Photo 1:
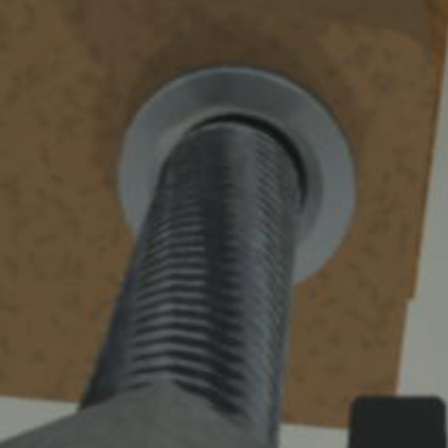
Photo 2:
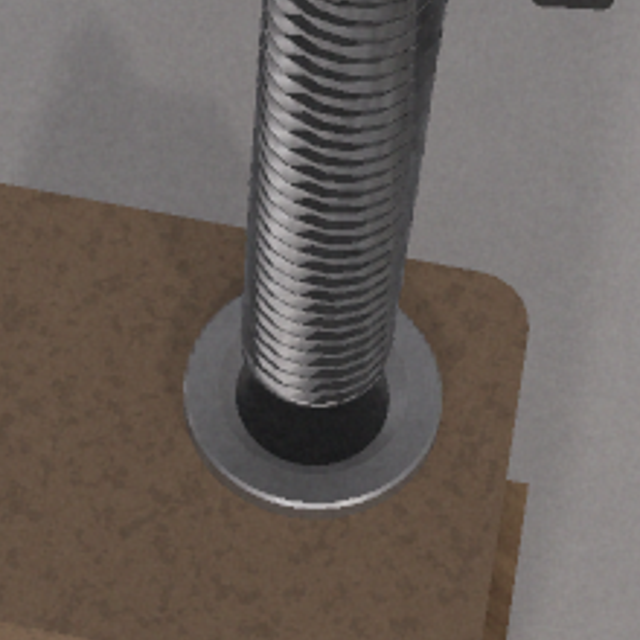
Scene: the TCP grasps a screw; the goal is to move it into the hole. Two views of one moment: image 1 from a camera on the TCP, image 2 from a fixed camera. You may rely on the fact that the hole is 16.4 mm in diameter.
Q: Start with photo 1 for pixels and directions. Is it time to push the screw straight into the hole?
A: Not yet. Shift the screw 0.7 mm right and 1.8 mm away from the camera. Then slide it straight in.
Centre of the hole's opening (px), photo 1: (236, 188)
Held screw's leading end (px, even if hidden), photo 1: (229, 189)
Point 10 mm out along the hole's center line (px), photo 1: (229, 217)
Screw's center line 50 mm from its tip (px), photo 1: (189, 379)
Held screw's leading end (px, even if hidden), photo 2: (315, 342)
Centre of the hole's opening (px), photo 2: (313, 387)
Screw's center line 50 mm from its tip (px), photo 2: (345, 74)
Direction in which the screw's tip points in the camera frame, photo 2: [-0.02, 0.59, 0.81]
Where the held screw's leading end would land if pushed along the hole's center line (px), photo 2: (312, 371)
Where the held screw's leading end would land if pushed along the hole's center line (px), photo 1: (233, 172)
